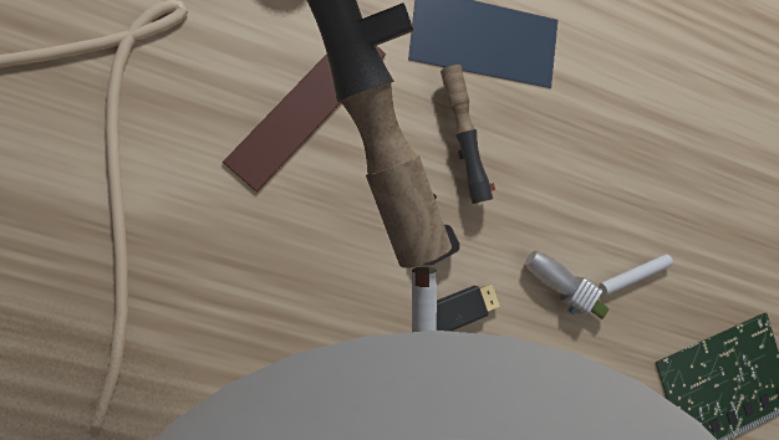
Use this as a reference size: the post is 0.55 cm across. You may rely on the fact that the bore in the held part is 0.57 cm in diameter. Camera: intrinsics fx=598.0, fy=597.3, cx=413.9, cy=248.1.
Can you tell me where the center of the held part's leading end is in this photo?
[425, 257]
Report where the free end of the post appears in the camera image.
[424, 270]
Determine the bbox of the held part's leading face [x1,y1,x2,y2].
[399, 246, 452, 268]
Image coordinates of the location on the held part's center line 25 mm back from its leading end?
[386, 148]
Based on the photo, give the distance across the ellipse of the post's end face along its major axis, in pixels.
25
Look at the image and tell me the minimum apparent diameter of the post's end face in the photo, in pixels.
8
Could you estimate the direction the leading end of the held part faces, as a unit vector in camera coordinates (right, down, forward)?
[0.34, 0.92, 0.21]
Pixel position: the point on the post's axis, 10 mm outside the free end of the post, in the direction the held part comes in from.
[424, 225]
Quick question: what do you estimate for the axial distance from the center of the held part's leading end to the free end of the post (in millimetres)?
2.5
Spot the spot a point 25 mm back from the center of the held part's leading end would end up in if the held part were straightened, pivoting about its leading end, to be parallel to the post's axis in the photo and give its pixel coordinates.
[426, 141]
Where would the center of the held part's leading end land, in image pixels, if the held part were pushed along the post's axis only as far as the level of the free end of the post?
[425, 268]
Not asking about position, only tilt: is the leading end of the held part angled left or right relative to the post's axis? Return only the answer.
Right
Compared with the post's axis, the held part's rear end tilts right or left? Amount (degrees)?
20° left
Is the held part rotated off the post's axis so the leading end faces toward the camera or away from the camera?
Toward
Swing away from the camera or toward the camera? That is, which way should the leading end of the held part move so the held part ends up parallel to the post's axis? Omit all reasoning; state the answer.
Away
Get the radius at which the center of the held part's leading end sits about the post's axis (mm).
1.7
